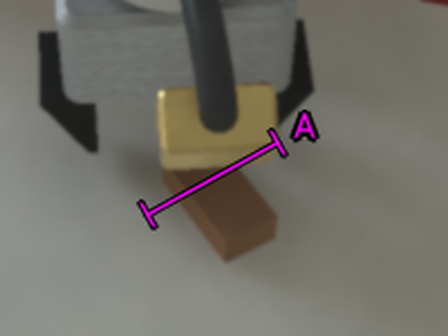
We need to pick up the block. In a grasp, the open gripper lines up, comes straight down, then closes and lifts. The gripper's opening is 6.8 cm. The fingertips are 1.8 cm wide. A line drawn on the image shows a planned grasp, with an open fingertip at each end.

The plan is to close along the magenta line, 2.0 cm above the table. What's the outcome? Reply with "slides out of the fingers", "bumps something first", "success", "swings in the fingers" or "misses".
misses
